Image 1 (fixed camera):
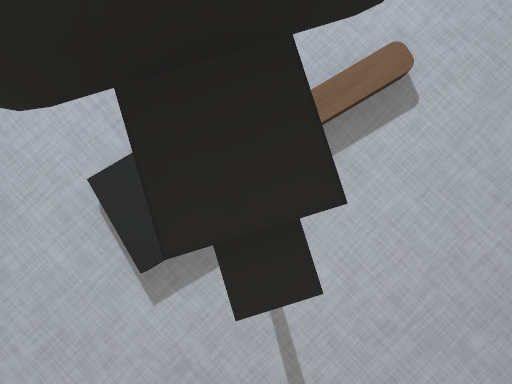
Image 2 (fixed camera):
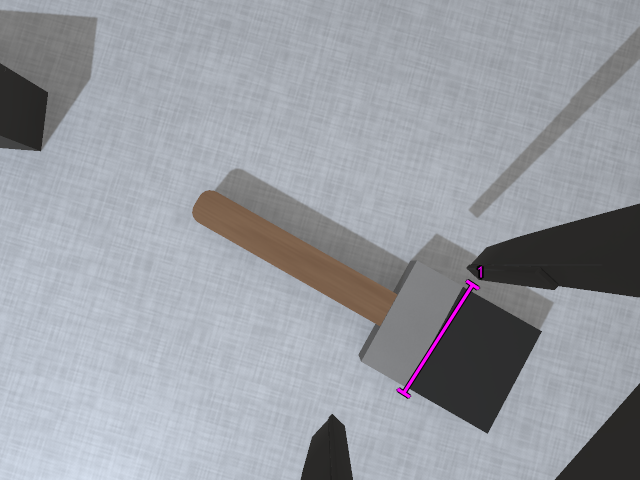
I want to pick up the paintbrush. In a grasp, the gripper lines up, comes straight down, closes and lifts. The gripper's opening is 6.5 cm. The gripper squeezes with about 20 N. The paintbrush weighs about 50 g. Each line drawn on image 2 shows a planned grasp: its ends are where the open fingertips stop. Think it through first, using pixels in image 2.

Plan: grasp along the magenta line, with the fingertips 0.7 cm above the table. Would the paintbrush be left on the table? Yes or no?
Open fingertips: [403, 393] and [472, 284]
Way in: clear.
The fingers overlap it by 0.6 cm from their tips.
Width at the pads: 5.7 cm
Once gripped, the pads press on it head-on.
Weight: about 50 g
Center of mass: [390, 311], 2.7 cm horizontally from the middle of where it's gripped
The pads can hold that.
Answer: No
